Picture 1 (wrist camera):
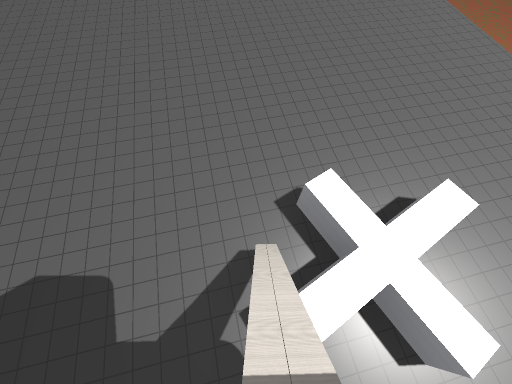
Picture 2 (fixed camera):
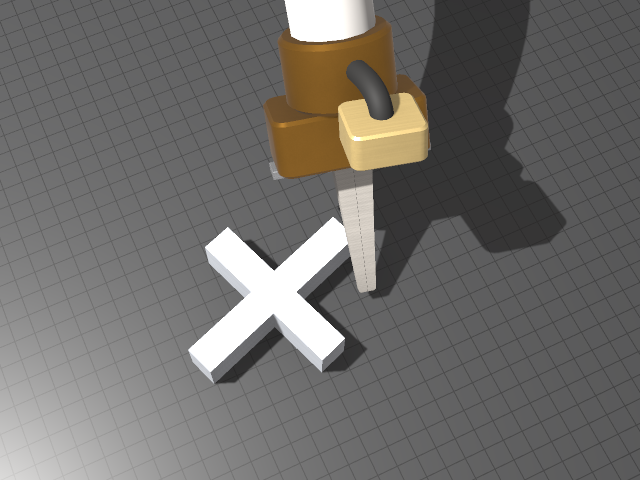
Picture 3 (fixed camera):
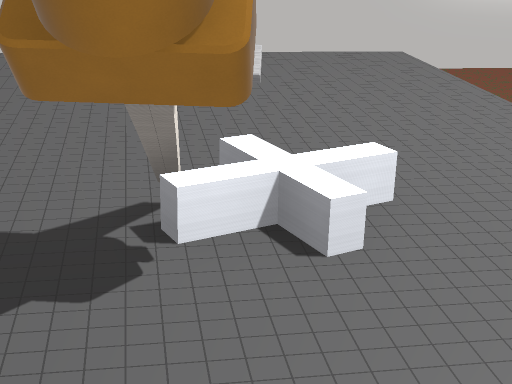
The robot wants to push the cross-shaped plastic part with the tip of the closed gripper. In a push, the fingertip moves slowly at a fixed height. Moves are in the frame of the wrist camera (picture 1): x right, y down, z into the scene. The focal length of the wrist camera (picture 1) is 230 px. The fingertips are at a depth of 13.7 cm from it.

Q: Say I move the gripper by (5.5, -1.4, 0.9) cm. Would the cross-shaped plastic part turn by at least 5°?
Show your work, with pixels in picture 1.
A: The push goes from (265, 247) to (351, 222).
In picture 1, it goes mostly right.
The center of mass is at (374, 258).
The push's line passes above the center of mass.
Pushing right, above the center of mass, turns it clockwise.
Answer: Yes.
